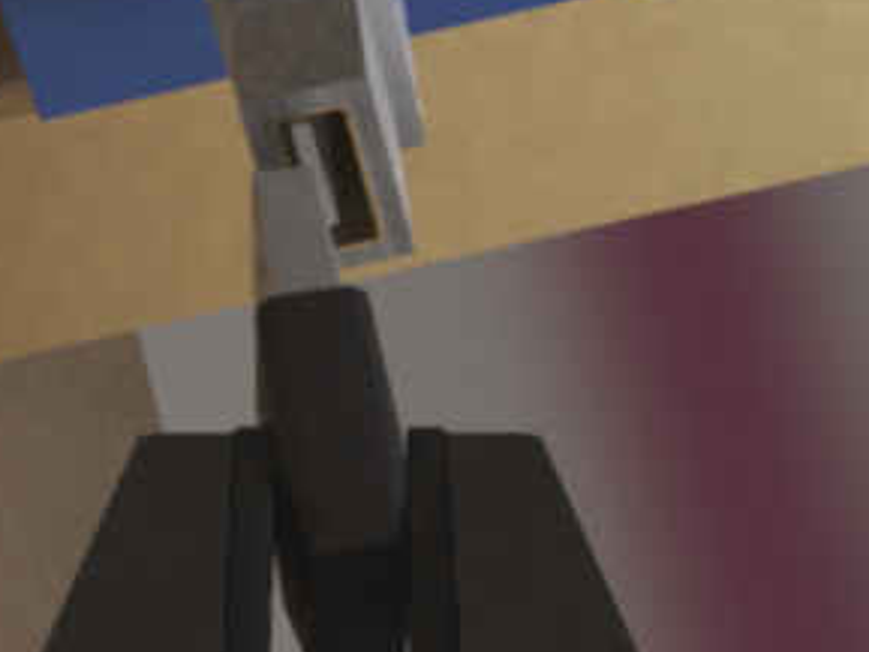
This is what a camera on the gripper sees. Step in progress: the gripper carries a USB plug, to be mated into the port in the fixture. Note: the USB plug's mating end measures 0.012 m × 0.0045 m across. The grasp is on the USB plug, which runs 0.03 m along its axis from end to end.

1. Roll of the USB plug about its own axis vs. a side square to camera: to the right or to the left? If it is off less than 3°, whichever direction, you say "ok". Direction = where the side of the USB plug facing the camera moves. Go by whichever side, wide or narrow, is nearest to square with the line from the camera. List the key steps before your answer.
Across its tip, its midline runs from (251, 235) to (315, 227)
Square to the camera, that would run from (251, 238) to (315, 224)
So it's rolled about 8° to the right
Answer: right

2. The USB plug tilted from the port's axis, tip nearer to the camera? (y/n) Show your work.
Tip at (283, 231)
20 mm back along its center line: (331, 471)
If it were straight, that would be at (302, 467)
The difference has a component of 8.9 px further from the camera
At about 11.61 px/mm, that's 8.9 / 11.61 = 0.8 mm
Its back end leans asin(0.8 / 20) = 2° that way, so its tip points nearer to the camera
Answer: yes

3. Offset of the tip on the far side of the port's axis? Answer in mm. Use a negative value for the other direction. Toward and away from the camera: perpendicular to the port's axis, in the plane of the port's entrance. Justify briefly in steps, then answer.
Tip at (283, 231), port at (328, 181)
Gap along the axis ≈ 2.9 mm
Pushed straight in, it lands at (281, 202)
Its miss has a component of 15.8 px further from the camera
Scale that way ≈ 10.87 px/mm
Offset = 15.8 / 10.87 = 1.5 mm
Answer: 1.5

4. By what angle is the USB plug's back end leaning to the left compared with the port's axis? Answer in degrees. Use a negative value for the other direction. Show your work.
Tip at (283, 231)
20 mm back along its center line: (331, 471)
If it were straight, that would be at (302, 467)
The difference has a component of 28.5 px to the right
At about 16.32 px/mm, that's 28.5 / 16.32 = 1.7 mm
Its back end leans asin(1.7 / 20) = 5° that way, so its tip points to the left
Answer: -5

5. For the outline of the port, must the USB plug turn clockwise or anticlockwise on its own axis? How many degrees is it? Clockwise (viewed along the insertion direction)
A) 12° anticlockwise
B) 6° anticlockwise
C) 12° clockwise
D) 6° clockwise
A

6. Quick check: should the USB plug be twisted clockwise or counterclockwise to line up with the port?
counterclockwise
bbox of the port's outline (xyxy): [274, 107, 380, 252]
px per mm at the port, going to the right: 14.2
